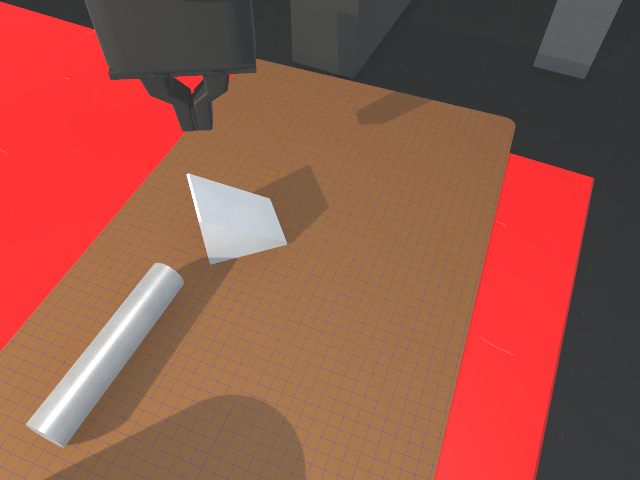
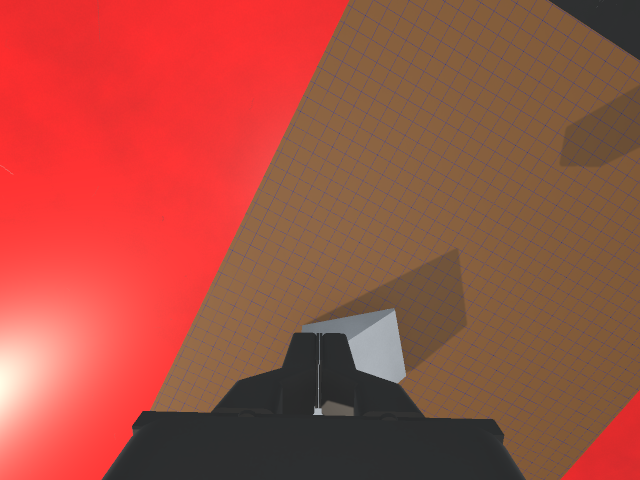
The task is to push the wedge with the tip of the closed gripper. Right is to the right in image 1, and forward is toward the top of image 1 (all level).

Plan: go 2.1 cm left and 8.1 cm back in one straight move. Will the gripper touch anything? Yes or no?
No
